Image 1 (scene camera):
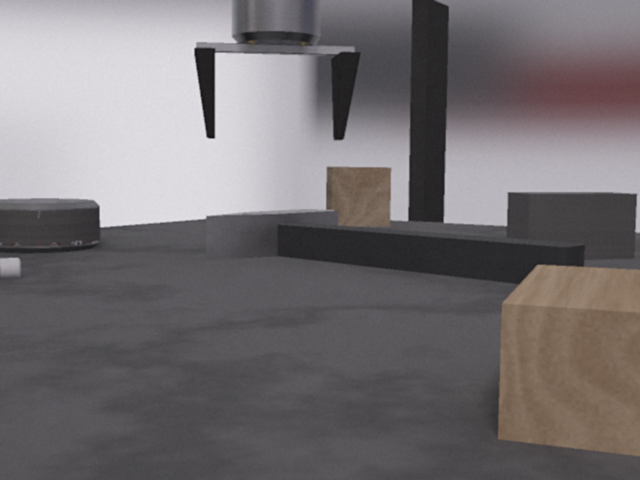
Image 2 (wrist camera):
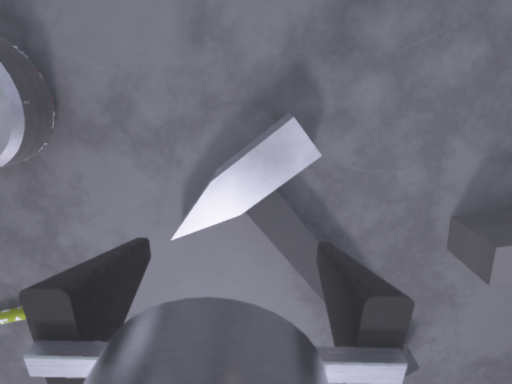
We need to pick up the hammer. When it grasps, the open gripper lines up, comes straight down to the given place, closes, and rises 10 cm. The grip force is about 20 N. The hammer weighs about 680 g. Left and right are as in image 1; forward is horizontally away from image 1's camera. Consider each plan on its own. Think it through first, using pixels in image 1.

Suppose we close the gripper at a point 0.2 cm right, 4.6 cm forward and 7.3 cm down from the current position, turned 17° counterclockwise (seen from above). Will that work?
Open fingertips: (228, 241) and (329, 238)
Their height above the table: 0.7 cm
Way in: clear.
The fingers overlap it by 2.3 cm from their tips.
They meet a corner or a slope.
That's too steep for friction to hold.
Answer: No

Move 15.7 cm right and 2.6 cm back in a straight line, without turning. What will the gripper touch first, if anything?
Path of the gripper's tip: (275, 139) to (512, 140)
Height above the table: 8.0 cm to 8.0 cm
Nothing is in the way.
Answer: Nothing

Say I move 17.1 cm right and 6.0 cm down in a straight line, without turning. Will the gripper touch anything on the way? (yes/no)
Path of the gripper's tip: (275, 139) to (522, 229)
Height above the table: 8.0 cm to 2.0 cm
After 12.2 cm, a finger hits the block at (507, 192).
Answer: yes
